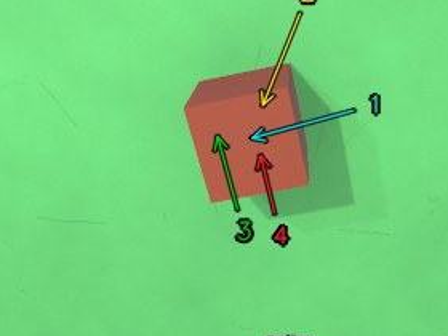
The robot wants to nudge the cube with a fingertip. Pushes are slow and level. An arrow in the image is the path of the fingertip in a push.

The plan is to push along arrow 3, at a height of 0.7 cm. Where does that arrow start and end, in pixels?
From [237, 209] to [217, 136]

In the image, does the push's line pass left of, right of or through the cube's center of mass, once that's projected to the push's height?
Left of it

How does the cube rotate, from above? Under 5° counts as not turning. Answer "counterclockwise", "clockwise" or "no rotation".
clockwise
